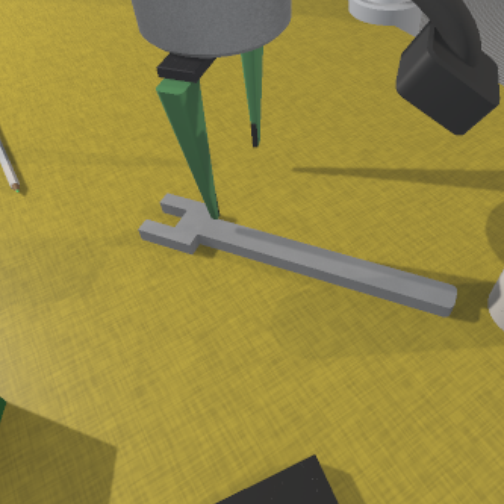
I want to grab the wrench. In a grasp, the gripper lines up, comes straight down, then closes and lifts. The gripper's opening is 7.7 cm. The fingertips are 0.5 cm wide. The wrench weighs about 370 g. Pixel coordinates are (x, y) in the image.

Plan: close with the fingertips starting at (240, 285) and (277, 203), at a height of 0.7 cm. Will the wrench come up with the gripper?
Yes.
